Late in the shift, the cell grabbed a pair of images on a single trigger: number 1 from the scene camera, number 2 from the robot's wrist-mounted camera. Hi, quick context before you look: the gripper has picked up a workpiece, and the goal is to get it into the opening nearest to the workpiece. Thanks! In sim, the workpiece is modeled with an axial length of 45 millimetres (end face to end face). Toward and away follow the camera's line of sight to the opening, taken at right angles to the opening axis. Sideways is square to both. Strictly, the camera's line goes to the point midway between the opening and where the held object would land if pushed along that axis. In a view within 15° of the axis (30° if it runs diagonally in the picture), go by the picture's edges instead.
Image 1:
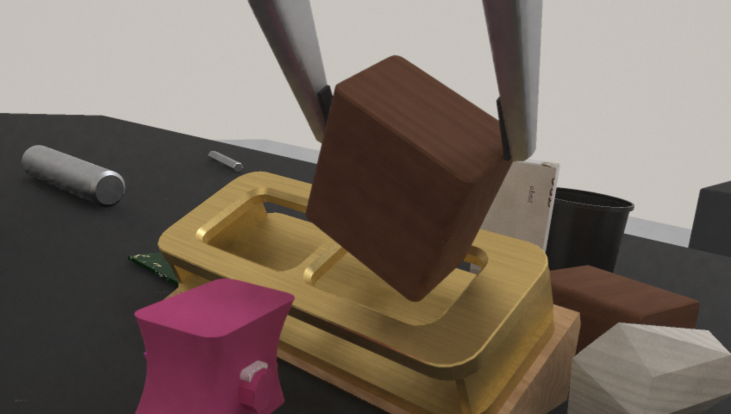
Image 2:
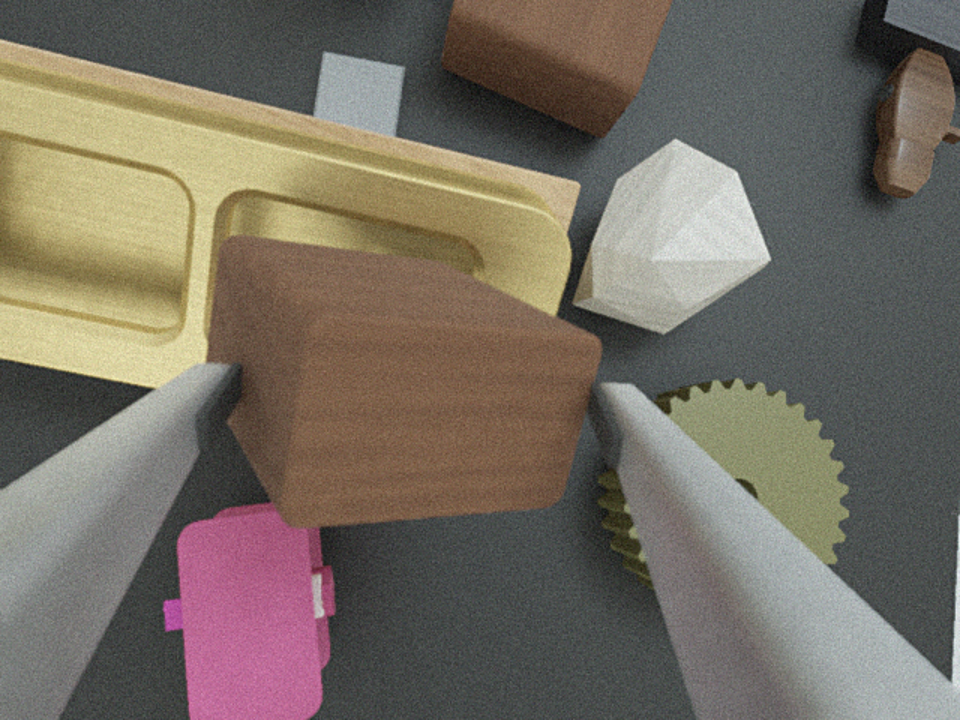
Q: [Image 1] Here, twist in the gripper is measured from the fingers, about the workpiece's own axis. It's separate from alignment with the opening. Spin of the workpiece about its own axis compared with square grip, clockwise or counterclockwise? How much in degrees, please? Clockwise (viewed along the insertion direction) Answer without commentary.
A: 9.8 degrees clockwise

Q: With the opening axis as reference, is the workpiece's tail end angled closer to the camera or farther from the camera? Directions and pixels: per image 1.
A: Closer

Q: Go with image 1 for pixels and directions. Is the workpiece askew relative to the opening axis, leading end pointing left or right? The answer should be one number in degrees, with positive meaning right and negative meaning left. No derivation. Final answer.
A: -23.5

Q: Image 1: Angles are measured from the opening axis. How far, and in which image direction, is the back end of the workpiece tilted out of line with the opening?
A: 23.5° to the right
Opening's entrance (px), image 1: (392, 266)
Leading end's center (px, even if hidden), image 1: (384, 236)
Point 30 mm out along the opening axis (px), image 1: (369, 180)
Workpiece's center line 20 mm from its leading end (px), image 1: (403, 186)
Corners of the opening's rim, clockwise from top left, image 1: (302, 277), (365, 219), (488, 255), (427, 325)
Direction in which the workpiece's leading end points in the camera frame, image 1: [-0.22, 0.68, 0.70]
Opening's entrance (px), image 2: (342, 301)
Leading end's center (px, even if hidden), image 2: (334, 321)
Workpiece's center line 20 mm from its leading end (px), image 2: (379, 359)
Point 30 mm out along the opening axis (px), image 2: (314, 365)
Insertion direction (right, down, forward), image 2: [-0.04, -0.39, 0.92]
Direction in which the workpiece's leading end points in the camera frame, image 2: [-0.50, -0.33, 0.80]
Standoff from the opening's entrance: 11.0 mm
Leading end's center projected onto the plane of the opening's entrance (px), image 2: (342, 301)
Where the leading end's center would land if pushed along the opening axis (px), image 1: (392, 266)

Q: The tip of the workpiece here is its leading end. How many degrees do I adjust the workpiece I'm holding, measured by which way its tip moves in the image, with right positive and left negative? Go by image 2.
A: 24.7°

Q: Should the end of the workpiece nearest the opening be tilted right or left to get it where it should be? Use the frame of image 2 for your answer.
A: right
